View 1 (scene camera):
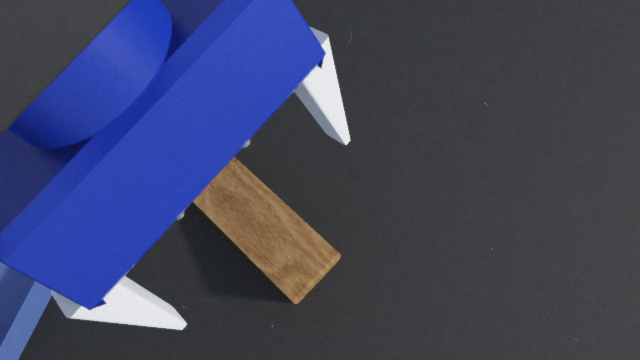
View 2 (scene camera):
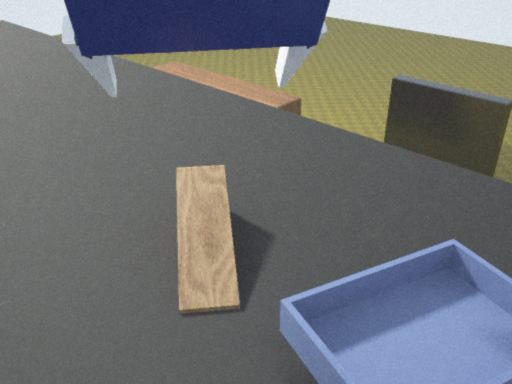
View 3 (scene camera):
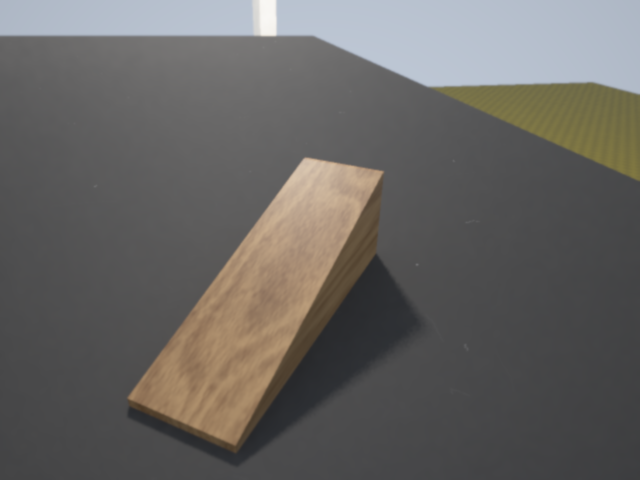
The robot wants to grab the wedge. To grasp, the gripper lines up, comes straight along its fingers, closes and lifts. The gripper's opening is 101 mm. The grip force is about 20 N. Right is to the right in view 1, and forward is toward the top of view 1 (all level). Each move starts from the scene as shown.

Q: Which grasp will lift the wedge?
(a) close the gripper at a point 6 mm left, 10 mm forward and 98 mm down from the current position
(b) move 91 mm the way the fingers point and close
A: (a)

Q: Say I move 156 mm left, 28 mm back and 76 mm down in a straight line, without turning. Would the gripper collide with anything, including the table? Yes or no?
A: No

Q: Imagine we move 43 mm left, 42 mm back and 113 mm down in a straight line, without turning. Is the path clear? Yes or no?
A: No

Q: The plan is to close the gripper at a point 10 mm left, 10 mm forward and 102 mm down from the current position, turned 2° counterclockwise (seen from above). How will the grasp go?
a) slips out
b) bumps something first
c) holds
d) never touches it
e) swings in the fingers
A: c
